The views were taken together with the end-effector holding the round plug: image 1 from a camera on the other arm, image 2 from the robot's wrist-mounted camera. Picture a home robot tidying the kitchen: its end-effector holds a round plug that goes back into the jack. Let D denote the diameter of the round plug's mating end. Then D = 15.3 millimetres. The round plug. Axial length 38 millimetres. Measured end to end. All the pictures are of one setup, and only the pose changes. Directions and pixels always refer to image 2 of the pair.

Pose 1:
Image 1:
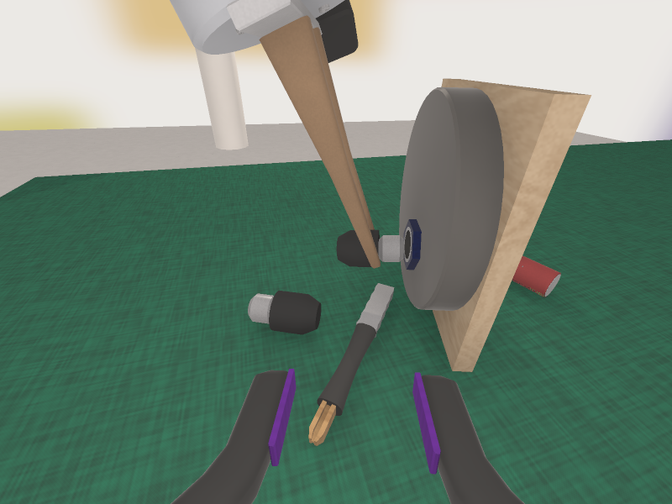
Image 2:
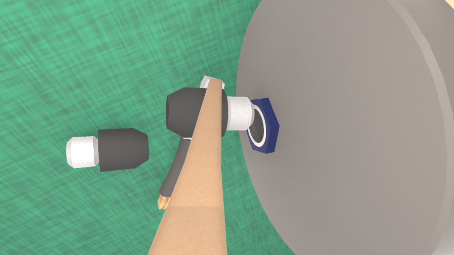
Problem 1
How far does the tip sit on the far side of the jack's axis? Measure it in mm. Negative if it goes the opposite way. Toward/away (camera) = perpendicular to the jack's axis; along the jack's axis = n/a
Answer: 2.0

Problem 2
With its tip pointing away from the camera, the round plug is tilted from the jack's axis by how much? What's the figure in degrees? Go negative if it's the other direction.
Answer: -1

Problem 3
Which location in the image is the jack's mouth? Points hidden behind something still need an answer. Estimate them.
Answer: (255, 125)

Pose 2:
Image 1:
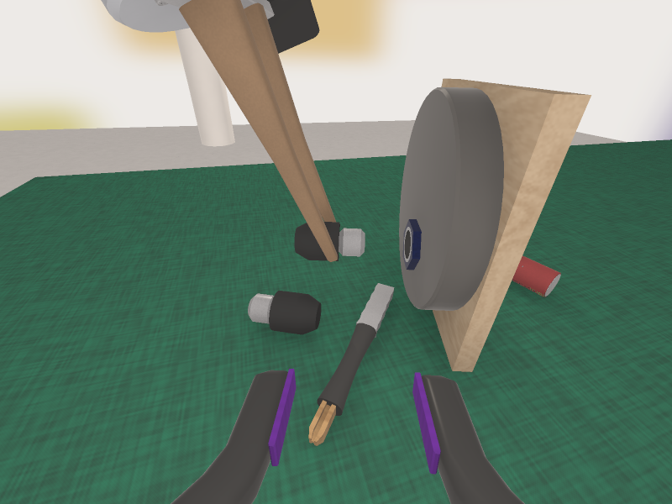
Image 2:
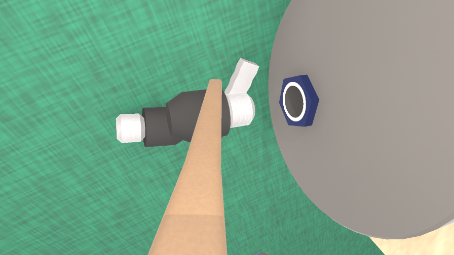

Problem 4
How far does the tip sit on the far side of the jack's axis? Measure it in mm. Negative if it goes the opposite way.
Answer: 0.0

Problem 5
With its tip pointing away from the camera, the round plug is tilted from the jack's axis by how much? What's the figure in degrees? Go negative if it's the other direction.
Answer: 0

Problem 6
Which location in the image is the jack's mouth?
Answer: (293, 101)

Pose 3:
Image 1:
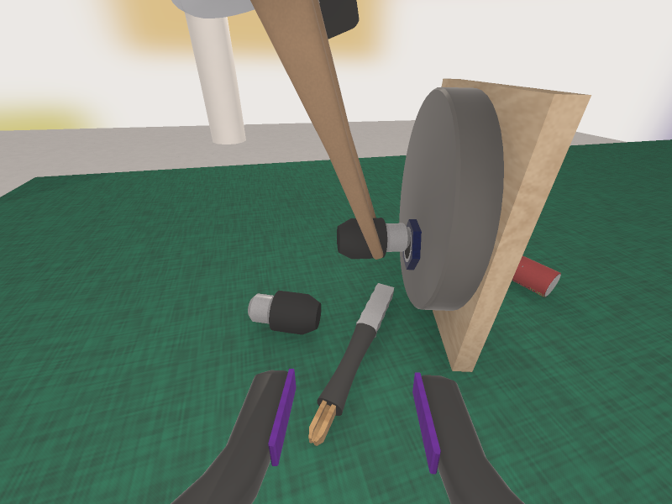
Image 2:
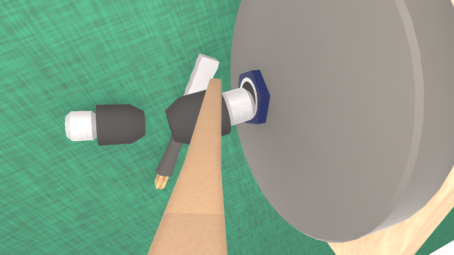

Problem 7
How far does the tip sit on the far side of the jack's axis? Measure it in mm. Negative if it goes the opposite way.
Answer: -4.0

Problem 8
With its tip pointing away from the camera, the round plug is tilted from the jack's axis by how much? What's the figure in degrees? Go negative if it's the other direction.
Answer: -4

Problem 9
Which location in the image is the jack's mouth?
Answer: (248, 98)

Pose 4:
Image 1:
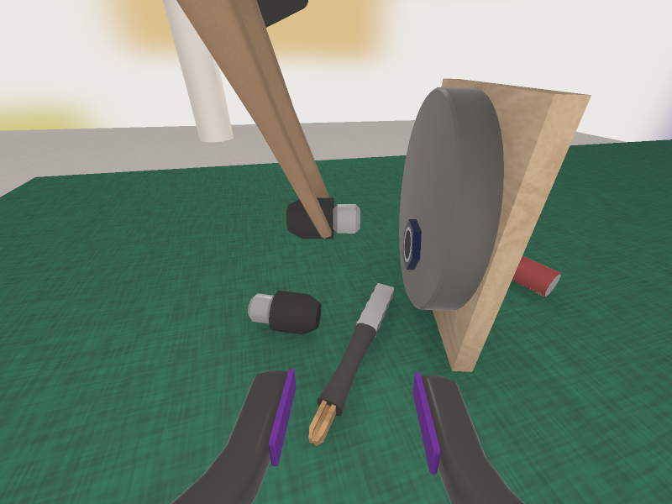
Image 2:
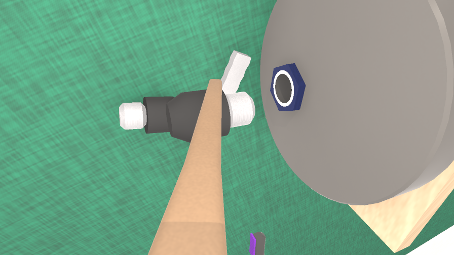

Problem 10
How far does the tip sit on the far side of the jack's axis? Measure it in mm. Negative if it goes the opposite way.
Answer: -12.5

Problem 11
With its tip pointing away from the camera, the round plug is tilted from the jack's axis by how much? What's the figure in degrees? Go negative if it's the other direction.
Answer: -2

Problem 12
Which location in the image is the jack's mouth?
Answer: (283, 88)
